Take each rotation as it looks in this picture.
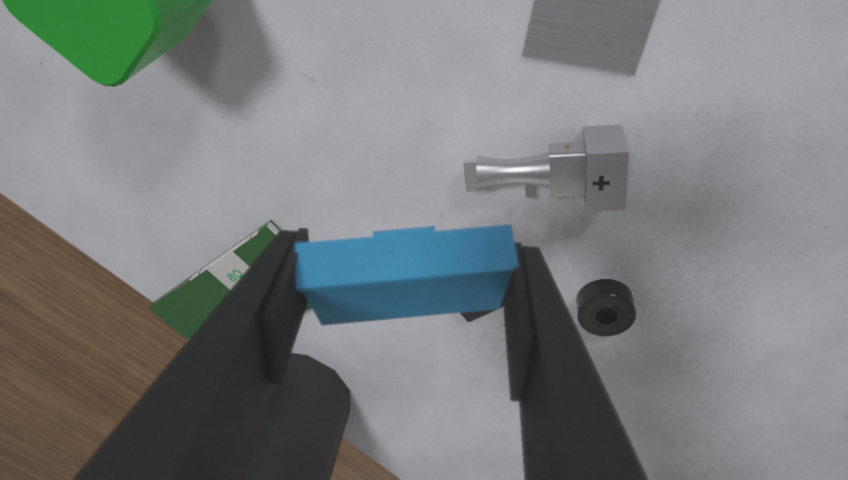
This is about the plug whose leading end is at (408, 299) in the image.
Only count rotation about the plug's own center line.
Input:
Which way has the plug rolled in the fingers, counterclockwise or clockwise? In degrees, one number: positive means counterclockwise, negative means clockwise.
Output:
10
